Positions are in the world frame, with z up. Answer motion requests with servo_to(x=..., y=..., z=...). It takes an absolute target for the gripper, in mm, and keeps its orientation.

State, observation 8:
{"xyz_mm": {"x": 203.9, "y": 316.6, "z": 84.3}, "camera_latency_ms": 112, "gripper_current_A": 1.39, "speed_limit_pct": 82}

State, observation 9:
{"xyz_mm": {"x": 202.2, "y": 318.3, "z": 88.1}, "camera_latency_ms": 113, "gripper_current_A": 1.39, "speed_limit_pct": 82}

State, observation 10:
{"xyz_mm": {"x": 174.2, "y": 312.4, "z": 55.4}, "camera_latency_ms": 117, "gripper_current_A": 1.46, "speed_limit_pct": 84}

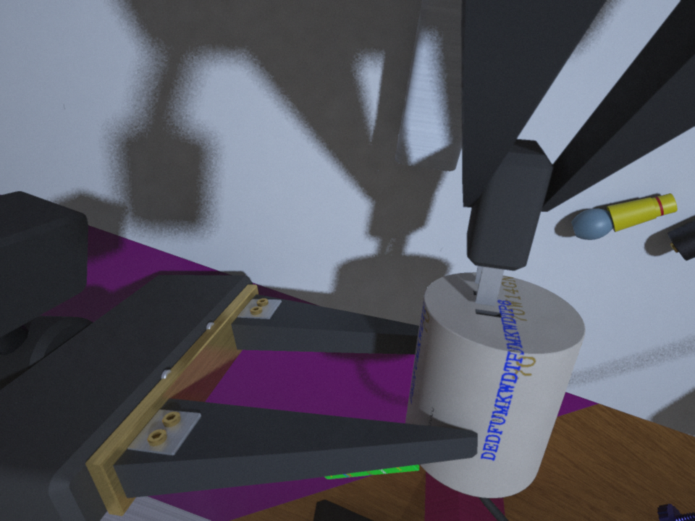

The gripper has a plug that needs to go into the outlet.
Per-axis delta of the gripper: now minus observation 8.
{"x": -29.7, "y": -4.2, "z": -28.9}
